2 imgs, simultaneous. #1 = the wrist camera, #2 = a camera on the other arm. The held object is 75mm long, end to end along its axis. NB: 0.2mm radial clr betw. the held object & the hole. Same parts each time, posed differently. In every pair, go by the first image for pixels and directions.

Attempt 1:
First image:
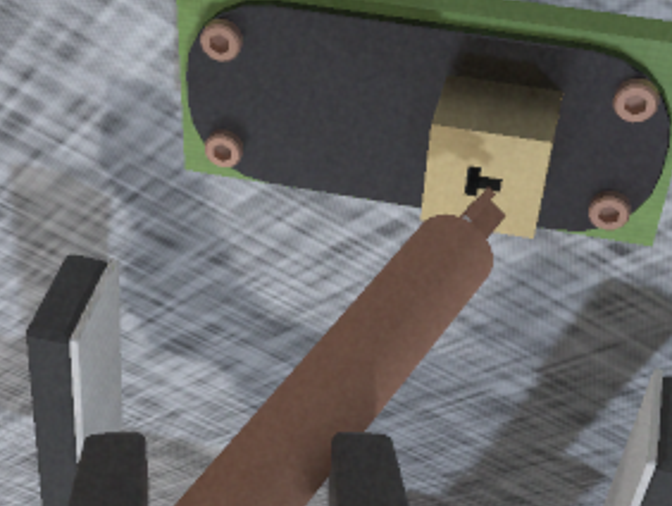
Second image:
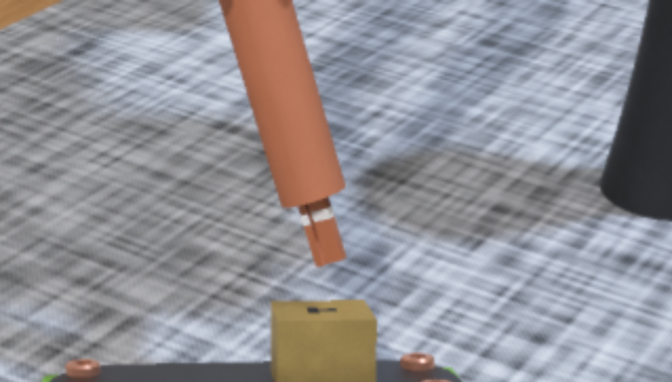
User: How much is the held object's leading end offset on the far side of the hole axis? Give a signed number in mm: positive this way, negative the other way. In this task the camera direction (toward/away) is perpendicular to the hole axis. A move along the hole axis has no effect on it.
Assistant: -2.2
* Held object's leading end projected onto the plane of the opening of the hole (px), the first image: (500, 172)

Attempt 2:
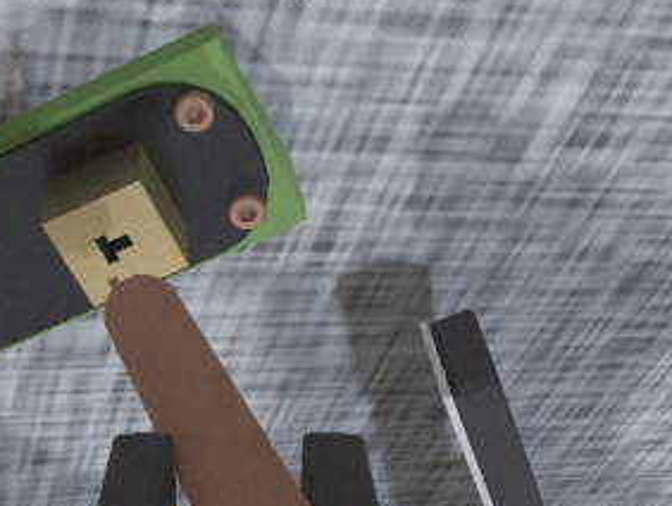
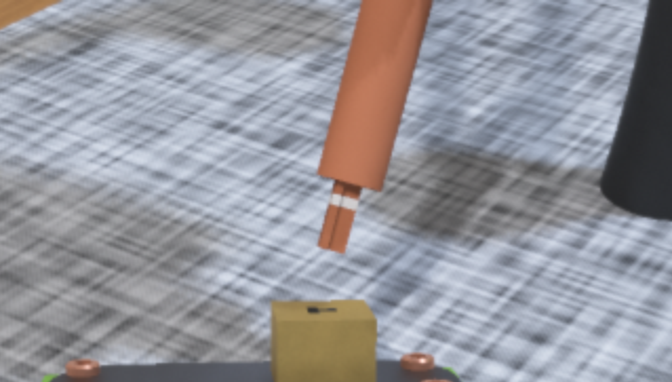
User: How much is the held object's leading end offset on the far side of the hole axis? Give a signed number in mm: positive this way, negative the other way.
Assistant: +0.3
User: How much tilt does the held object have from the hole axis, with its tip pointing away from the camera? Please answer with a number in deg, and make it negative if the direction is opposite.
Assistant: +13
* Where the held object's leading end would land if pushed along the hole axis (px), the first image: (127, 248)

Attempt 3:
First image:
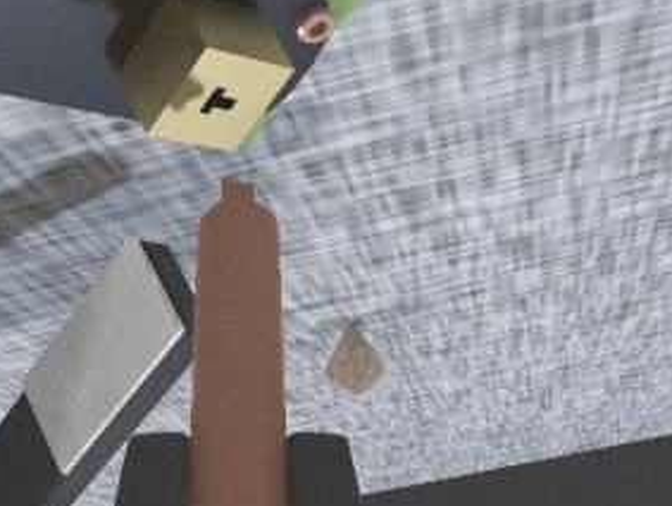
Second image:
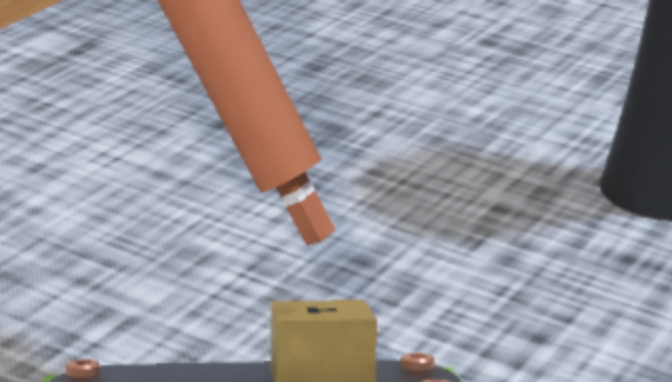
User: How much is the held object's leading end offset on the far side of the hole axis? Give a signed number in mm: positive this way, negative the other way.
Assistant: +2.0
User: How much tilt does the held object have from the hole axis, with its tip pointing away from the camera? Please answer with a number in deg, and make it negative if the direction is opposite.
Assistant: +25
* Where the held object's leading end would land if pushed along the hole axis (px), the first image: (204, 122)

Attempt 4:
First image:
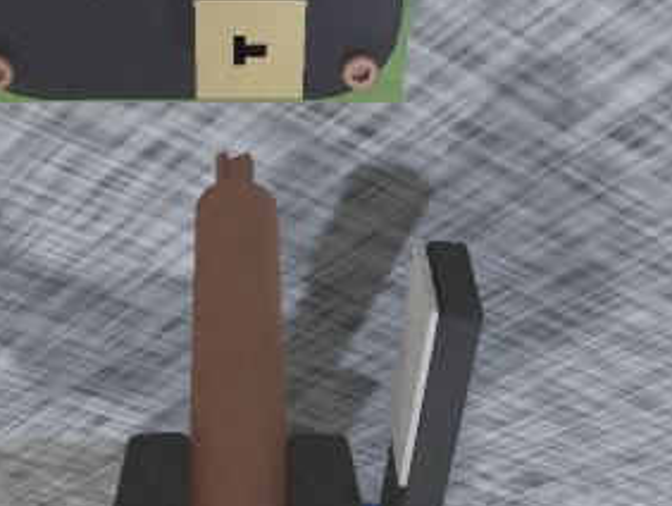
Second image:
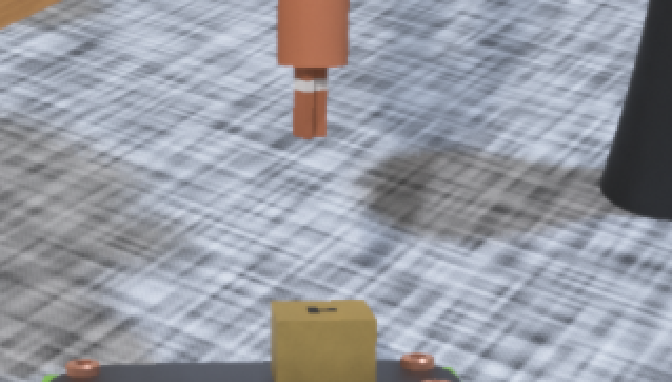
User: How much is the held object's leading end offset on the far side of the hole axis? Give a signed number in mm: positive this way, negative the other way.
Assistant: +0.7
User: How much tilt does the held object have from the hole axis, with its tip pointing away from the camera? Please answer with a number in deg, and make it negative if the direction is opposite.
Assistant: -3
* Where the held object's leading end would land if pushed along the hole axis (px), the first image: (236, 55)

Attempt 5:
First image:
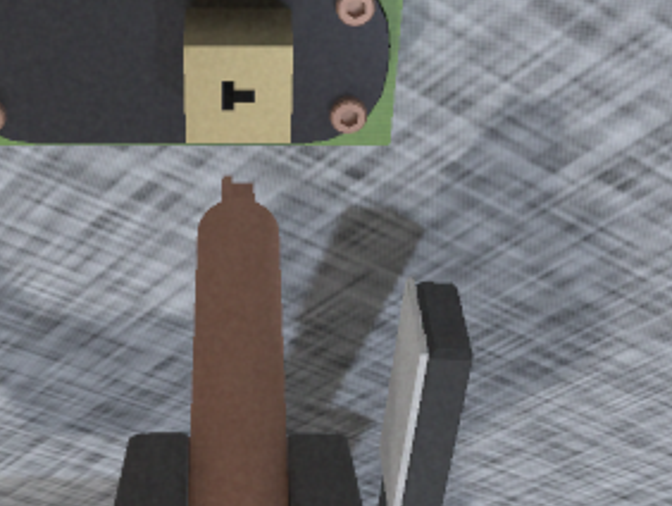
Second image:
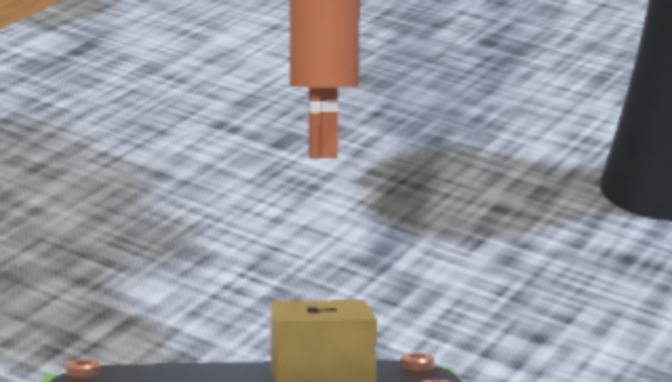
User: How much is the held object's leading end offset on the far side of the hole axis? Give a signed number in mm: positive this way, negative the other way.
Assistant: 0.0
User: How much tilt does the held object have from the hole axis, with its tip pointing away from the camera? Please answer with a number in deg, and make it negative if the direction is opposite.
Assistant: 0
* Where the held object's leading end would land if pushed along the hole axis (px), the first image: (238, 96)
